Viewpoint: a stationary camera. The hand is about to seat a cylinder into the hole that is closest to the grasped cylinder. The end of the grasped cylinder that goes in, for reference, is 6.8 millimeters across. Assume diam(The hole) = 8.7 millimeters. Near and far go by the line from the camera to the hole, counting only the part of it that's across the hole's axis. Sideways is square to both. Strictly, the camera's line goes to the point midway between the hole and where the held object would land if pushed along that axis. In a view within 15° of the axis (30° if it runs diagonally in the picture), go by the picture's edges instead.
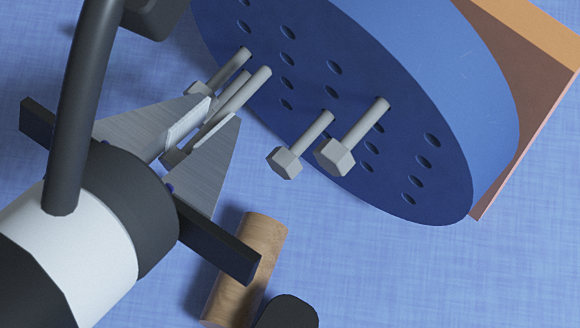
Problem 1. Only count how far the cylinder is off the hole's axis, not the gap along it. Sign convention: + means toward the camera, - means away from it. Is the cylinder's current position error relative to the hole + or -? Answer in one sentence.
The error is -.

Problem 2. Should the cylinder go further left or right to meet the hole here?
right

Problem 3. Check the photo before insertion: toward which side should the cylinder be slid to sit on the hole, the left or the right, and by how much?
The right, 3.5 mm

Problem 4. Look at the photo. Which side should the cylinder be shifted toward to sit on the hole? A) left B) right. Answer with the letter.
B
